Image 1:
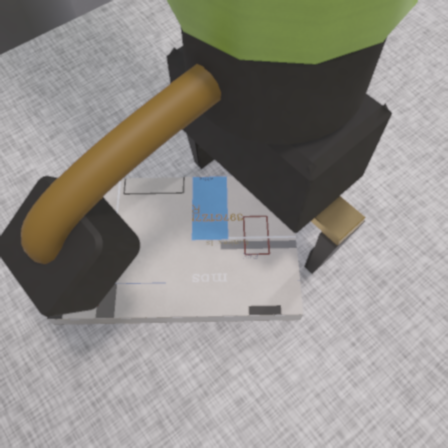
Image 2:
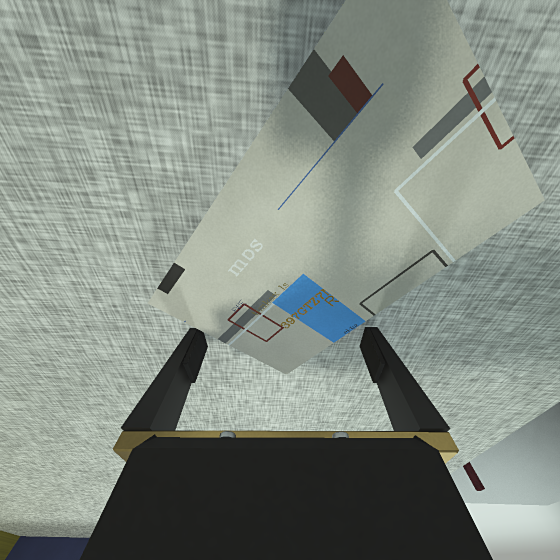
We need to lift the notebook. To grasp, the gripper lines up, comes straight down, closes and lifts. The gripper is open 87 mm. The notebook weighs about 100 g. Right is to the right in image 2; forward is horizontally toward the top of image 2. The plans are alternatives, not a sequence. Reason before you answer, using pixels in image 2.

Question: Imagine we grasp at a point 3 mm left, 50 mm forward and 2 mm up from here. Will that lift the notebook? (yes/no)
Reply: Open fingertips: (174, 260) and (379, 258)
Their height above the table: 7 mm
Way in: a finger hits the notebook at (389, 246).
Answer: no

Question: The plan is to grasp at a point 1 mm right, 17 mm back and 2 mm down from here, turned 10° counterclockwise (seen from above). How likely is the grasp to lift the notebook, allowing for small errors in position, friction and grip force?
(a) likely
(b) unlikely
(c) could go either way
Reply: Open fingertips: (216, 362) and (357, 345)
Their height above the table: 4 mm
Way in: clear.
The fingers overlap it by 8 mm from their tips.
They meet a corner or a slope.
That's too steep for friction to hold.
Answer: b
